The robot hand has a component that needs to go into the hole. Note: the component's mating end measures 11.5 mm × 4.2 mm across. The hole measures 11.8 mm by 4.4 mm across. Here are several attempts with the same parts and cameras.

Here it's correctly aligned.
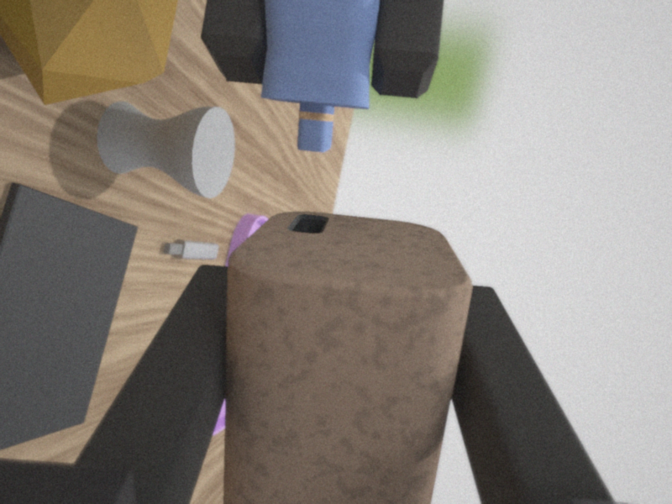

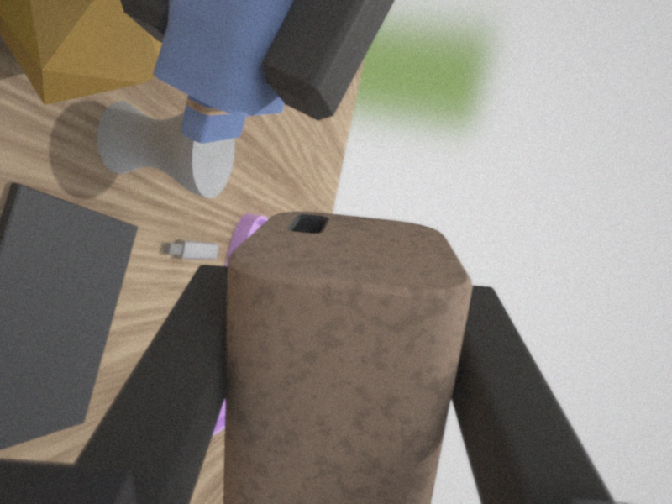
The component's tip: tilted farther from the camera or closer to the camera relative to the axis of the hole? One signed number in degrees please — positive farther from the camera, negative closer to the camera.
13.9
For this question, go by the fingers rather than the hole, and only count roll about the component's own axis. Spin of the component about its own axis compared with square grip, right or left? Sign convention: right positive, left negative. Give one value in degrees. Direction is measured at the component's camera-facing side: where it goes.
0.0
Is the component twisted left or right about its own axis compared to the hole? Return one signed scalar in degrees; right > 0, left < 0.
-15.2
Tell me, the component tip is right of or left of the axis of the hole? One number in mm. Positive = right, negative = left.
-16
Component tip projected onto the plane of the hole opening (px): x=211, y=213
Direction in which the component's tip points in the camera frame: [-0.36, 0.82, 0.45]

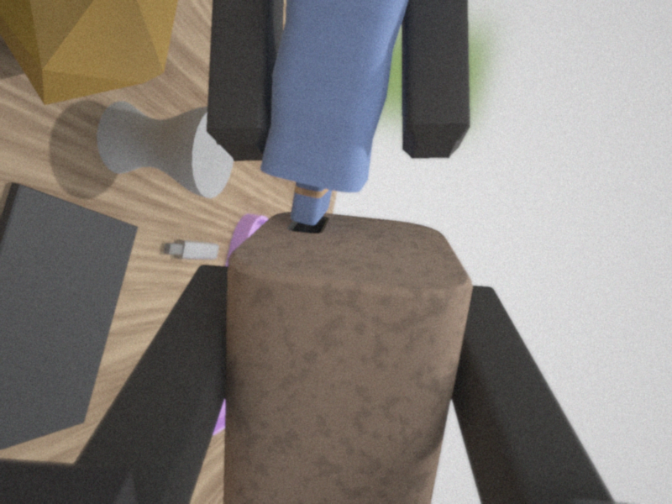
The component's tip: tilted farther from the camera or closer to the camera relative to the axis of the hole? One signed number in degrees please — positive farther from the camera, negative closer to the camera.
5.0
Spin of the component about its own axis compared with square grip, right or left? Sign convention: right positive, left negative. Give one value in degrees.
-6.0
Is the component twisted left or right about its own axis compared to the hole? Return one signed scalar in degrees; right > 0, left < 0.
-5.3
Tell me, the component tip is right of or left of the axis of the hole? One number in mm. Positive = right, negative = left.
0
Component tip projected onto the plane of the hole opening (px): x=309, y=223
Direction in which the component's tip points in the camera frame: [-0.19, 0.91, 0.36]

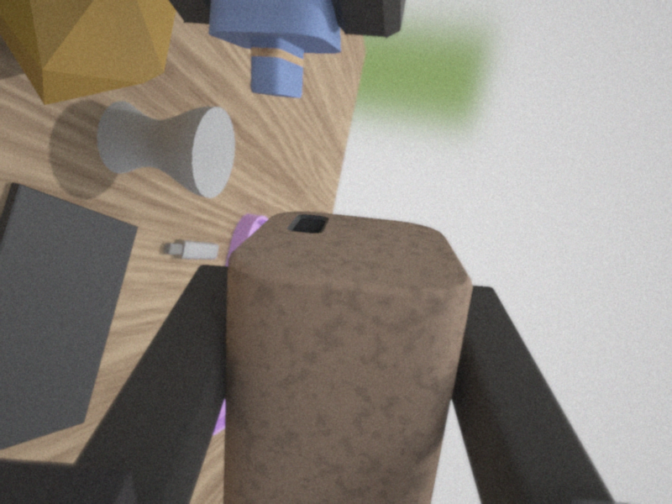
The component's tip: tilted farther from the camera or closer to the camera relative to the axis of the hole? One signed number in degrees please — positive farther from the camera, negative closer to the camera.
0.2
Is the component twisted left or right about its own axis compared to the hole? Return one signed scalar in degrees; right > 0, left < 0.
-7.7
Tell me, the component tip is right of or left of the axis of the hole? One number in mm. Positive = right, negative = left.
-6
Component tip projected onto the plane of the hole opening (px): x=271, y=226
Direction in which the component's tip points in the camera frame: [-0.06, 0.95, 0.29]

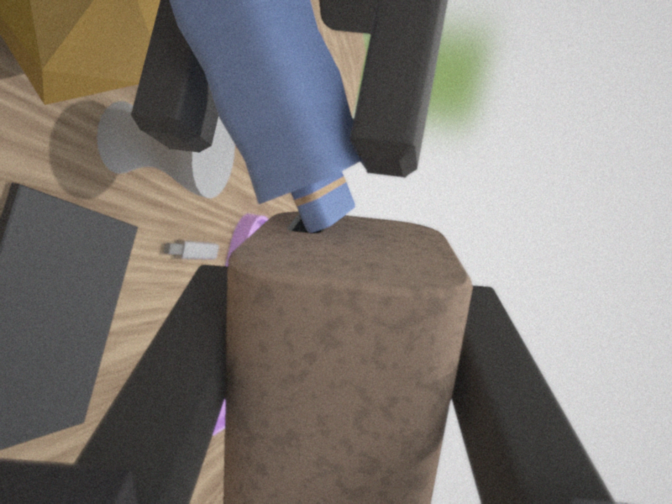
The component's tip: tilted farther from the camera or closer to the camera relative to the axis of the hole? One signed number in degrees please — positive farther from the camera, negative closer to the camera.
-4.7
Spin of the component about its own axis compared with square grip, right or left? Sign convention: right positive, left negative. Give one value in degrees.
-9.3
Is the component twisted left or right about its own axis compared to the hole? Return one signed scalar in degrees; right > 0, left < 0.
-21.5
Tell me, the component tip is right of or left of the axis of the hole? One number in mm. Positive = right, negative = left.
4
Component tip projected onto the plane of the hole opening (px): x=332, y=229
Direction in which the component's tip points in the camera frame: [0.38, 0.90, 0.20]

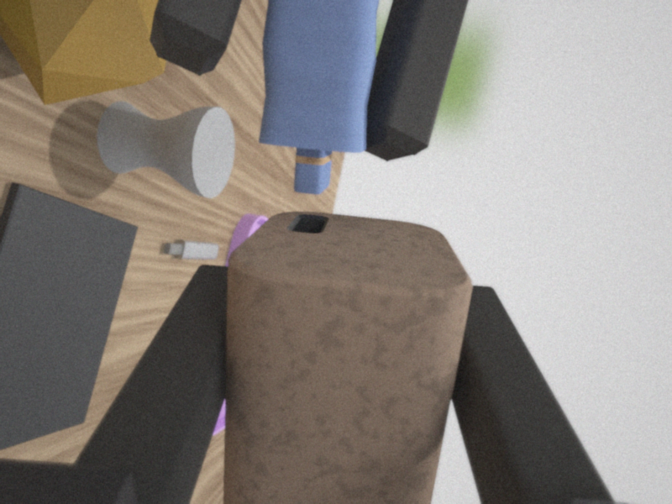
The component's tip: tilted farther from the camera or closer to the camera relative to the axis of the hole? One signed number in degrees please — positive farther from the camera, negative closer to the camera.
0.0
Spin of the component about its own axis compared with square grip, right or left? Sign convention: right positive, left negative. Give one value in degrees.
-28.0
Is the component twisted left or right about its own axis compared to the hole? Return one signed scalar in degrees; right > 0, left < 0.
-2.4
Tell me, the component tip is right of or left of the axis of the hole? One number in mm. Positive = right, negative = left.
0
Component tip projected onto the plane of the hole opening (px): x=309, y=223
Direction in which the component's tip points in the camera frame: [-0.09, 0.95, 0.29]
